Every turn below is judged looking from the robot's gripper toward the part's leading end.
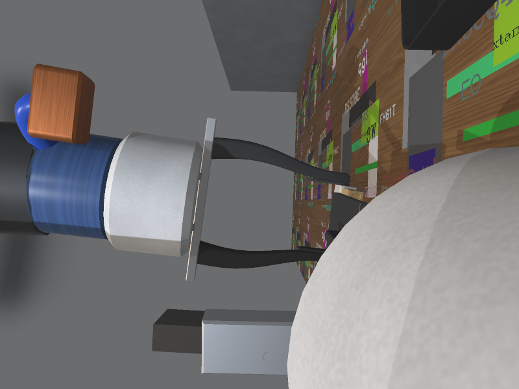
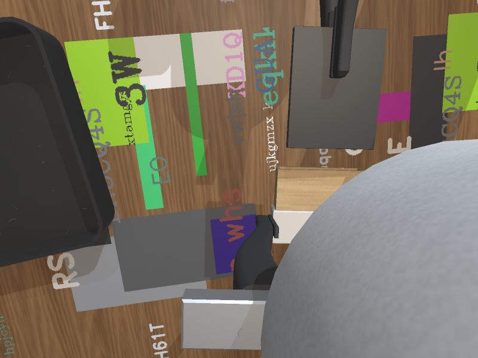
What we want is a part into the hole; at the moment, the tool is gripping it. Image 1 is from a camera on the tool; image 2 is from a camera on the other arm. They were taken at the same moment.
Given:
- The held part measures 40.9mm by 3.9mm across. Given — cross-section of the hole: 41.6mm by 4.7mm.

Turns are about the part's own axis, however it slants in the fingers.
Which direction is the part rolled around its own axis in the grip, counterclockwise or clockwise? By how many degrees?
5° clockwise
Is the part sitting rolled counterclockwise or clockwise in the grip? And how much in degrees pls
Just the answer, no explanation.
5° clockwise
